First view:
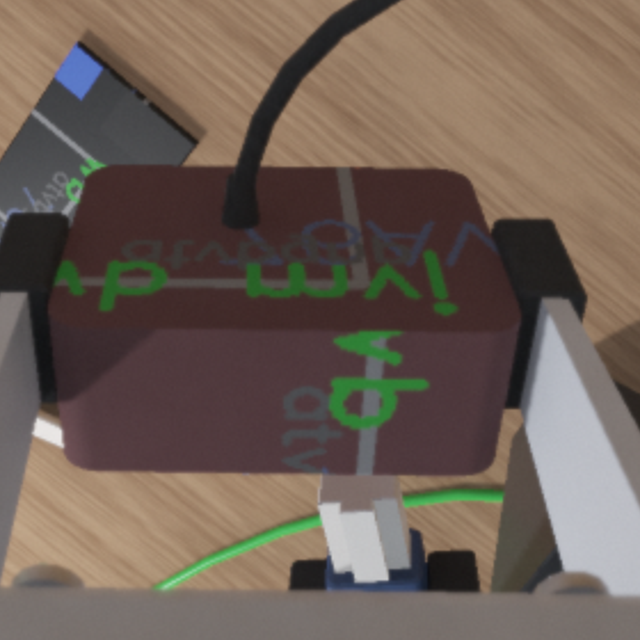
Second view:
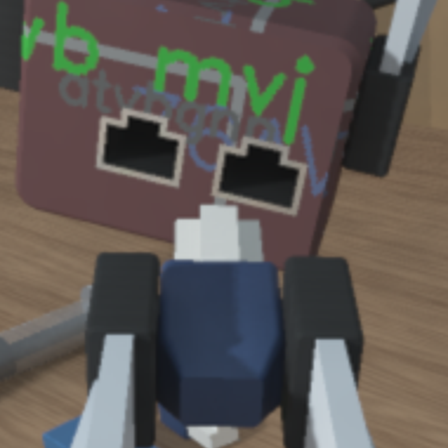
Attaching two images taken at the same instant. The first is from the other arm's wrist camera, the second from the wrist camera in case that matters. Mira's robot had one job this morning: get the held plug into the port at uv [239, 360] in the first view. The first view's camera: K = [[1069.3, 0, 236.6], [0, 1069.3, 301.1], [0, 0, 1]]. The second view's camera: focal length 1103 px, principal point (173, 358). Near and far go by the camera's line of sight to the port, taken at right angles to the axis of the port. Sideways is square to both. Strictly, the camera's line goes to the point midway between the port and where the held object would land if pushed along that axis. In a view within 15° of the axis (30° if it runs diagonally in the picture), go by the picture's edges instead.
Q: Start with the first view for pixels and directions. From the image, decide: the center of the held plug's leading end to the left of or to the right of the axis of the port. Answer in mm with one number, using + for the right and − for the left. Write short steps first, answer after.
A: Tip at (357, 485), port at (239, 360)
Gap along the axis ≈ 22.4 mm
Pushed straight in, it lands at (368, 363)
Its miss has a component of 129.0 px to the right
Scale that way ≈ 7.26 px/mm
Offset = 129.0 / 7.26 = 17.8 mm
Final answer: 17.8
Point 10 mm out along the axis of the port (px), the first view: (238, 416)
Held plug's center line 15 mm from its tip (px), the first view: (373, 555)
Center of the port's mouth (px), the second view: (140, 152)
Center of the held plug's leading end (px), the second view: (216, 239)
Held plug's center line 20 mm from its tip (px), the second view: (218, 317)
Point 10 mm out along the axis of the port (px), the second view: (122, 177)
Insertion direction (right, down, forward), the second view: [0.25, -0.54, 0.80]
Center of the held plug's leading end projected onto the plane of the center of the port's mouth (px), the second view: (248, 174)
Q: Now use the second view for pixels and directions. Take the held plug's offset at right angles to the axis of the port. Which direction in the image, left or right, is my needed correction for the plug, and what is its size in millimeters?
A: Left, 16.6 mm
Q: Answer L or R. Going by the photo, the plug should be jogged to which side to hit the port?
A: L
